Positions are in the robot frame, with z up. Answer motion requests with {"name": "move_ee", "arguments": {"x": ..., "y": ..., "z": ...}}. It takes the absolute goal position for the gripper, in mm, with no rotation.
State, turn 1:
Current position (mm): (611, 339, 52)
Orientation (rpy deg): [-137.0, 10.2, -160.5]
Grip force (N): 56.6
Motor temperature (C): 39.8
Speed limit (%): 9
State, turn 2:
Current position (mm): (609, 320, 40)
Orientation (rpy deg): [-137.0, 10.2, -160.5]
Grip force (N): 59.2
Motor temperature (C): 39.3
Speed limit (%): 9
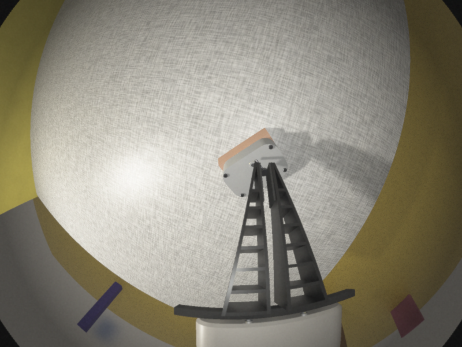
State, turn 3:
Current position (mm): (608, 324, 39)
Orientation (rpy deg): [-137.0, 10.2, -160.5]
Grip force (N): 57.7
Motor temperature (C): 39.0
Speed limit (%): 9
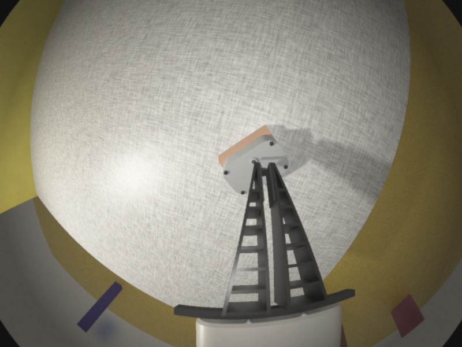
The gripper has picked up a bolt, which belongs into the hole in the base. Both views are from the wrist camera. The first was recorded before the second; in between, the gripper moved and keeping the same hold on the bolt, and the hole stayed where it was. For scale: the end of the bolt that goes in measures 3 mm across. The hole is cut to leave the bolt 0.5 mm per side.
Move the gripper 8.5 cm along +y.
{"name": "move_ee", "arguments": {"x": 608, "y": 409, "z": 39}}

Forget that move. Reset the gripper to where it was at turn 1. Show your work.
Now at (608, 324, 39)
Move by (3, 15, 13)
x: 608 + 3 = 611
y: 324 + 15 = 339
z: 39 + 13 = 52
So: {"name": "move_ee", "arguments": {"x": 611, "y": 339, "z": 52}}
